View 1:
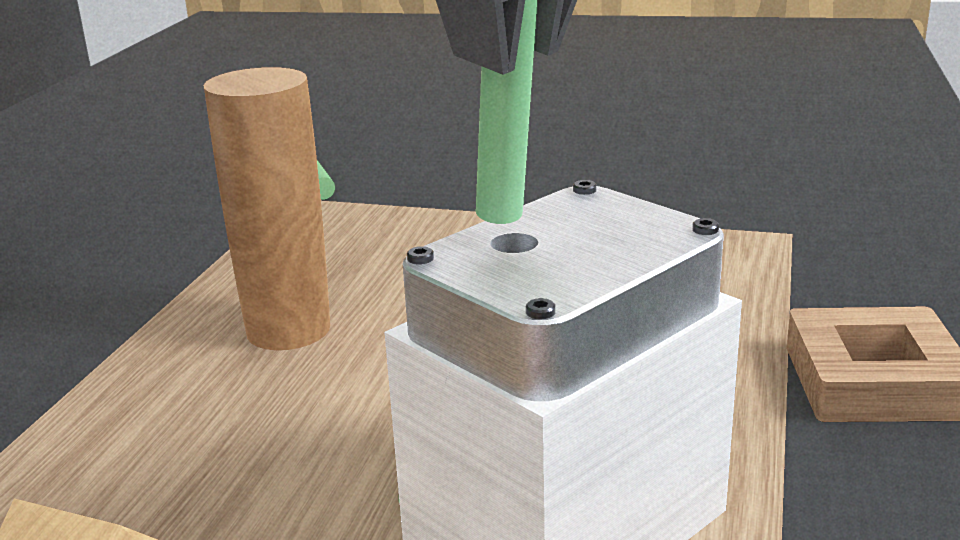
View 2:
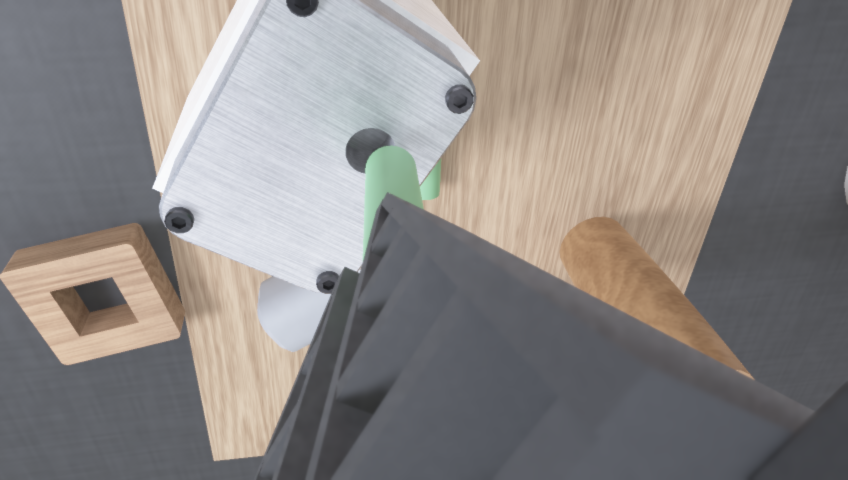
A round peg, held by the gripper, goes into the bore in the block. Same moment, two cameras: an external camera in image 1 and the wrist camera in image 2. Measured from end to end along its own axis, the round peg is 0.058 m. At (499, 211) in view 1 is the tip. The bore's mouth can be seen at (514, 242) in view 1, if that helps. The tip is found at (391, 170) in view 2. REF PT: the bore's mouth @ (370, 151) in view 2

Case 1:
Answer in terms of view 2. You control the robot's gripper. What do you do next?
Tilt the round peg's back end 4.4 degrees to the right and 8.0 degrees further from the camera, pivoting on its tip. Move the round peg 3.3 mm to the left and 2.0 mm nearer to the camera. Then push it straight in.
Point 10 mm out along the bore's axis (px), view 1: (513, 203)
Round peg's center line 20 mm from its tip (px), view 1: (503, 134)
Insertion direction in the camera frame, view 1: [0.04, 0.90, 0.44]
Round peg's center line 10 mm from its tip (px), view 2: (392, 187)
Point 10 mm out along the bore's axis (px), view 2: (375, 172)
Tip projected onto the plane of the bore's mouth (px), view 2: (386, 155)
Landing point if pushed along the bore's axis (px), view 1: (500, 239)

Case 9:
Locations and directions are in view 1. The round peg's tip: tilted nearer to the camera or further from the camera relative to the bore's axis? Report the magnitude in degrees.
Further, 8.0 degrees

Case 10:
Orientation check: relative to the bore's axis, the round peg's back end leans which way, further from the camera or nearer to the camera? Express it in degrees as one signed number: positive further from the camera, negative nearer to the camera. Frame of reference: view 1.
-8.0

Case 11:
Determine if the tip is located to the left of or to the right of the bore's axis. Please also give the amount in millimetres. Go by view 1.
Left, 3.3 mm
